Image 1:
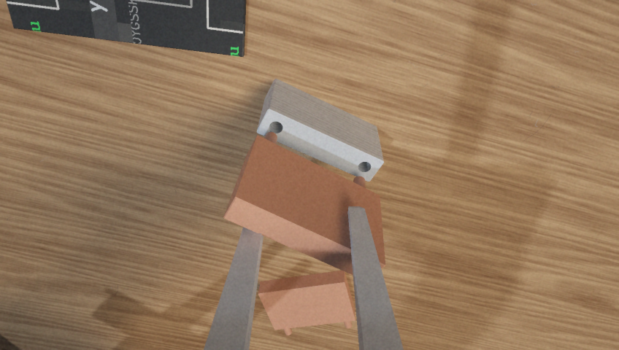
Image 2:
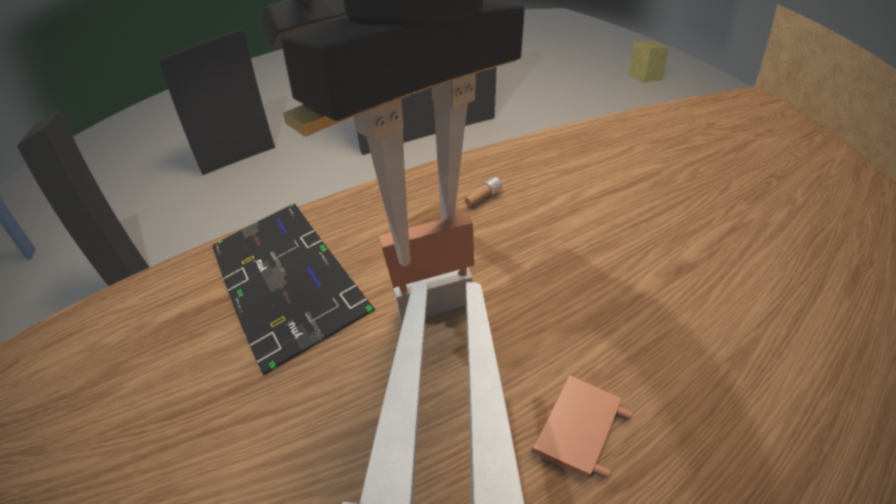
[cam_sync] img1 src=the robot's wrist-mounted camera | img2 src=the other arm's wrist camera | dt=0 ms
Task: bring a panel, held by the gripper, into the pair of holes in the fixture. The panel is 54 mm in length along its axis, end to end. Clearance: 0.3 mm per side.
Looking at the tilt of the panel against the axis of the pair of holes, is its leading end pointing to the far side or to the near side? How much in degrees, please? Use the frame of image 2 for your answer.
far side, 1°
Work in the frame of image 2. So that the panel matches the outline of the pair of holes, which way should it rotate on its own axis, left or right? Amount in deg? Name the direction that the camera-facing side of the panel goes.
right, 1°
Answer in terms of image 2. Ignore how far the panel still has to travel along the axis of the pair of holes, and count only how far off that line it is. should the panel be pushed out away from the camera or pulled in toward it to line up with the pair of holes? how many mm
pushed out away from the camera, 4.5 mm
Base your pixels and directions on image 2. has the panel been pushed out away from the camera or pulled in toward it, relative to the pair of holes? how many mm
pulled in toward the camera, 4.5 mm
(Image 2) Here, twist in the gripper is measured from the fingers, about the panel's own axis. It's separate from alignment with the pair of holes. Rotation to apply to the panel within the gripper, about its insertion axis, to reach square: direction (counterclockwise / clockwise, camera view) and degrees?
counterclockwise, 27°
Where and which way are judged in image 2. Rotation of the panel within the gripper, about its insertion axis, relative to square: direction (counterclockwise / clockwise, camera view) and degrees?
clockwise, 27°
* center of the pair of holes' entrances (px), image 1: [321, 147]
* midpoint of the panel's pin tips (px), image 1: [316, 158]
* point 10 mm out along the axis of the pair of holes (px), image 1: [321, 160]
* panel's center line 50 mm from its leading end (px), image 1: [307, 234]
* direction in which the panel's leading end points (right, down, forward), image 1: [0.08, -0.57, 0.82]
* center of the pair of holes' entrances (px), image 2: [432, 280]
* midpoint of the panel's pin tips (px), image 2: [434, 282]
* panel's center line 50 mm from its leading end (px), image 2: [426, 234]
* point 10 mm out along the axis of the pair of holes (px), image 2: [431, 271]
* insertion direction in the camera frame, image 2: [0.02, 0.70, 0.72]
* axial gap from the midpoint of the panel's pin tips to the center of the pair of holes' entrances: 3.2 mm
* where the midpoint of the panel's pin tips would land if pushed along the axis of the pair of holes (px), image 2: [434, 285]
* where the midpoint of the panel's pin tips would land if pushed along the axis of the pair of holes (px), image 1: [316, 155]
